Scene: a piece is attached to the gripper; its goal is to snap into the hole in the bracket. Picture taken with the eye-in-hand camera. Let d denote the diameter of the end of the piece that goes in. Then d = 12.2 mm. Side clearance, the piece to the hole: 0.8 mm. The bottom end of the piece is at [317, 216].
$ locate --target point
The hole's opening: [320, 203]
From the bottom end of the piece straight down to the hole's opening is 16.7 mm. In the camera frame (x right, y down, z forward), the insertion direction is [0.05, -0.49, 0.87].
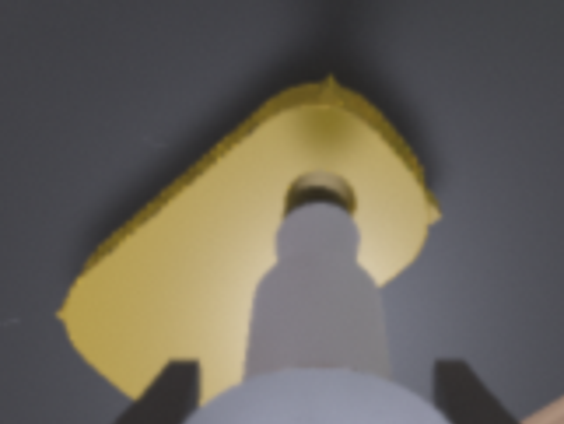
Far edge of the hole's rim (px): [316, 234]
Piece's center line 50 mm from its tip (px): [316, 386]
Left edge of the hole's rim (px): [285, 199]
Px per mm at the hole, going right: 5.1
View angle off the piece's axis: 25°
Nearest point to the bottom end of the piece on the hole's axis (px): [315, 242]
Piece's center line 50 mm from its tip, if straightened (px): [296, 386]
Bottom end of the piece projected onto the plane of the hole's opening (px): [321, 179]

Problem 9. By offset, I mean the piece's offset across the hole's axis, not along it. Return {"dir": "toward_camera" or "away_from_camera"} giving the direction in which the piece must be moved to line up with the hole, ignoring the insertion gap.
{"dir": "away_from_camera"}

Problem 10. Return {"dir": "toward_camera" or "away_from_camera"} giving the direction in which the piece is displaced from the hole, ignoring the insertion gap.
{"dir": "toward_camera"}
